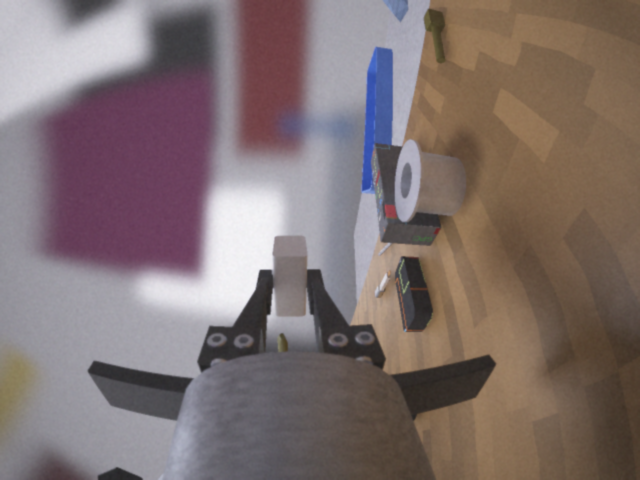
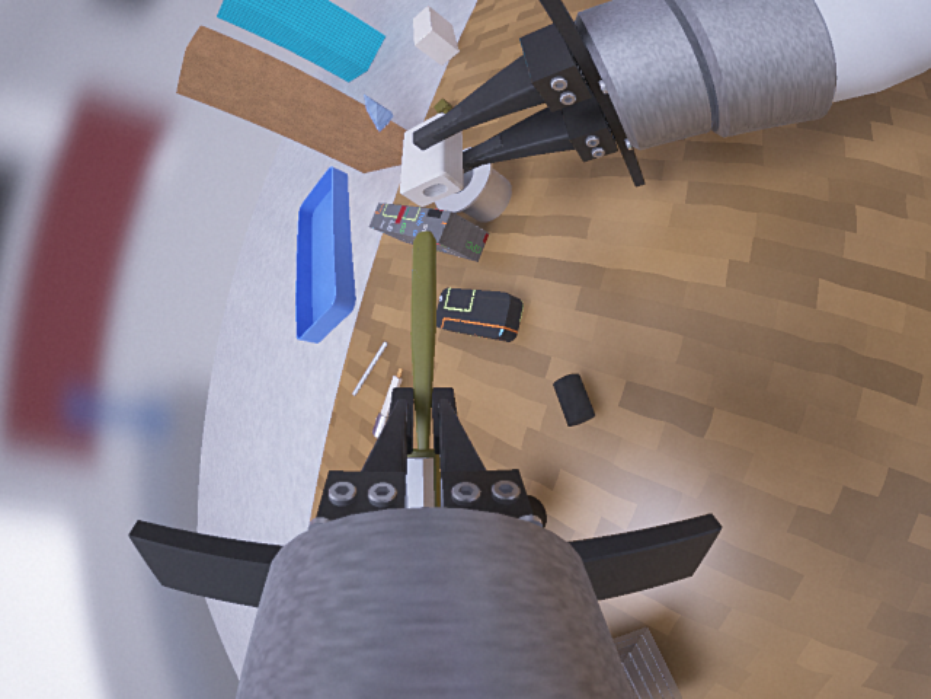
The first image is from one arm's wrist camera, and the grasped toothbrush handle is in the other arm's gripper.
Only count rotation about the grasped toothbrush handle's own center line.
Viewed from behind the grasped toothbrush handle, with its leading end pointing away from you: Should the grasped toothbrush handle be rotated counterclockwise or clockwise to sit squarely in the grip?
clockwise
